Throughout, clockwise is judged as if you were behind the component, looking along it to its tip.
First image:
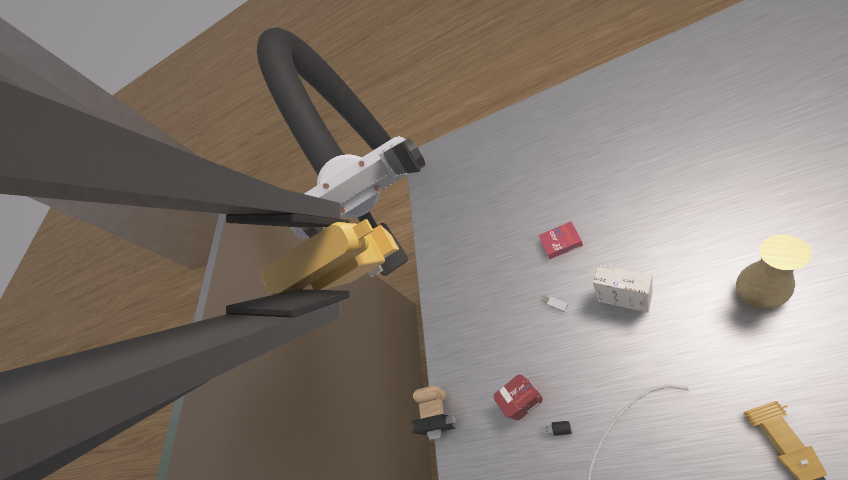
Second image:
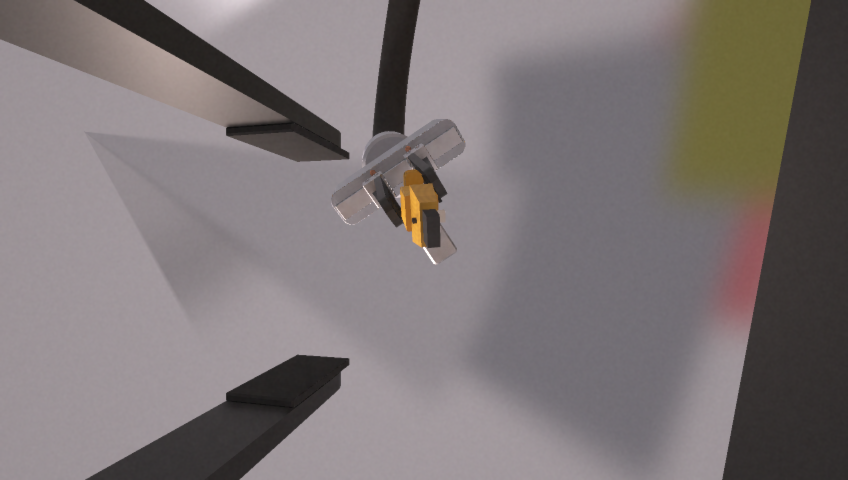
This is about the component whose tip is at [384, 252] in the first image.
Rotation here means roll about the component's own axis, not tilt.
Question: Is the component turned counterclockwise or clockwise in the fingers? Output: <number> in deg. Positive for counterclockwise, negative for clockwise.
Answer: +30
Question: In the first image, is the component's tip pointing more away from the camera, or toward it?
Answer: Away
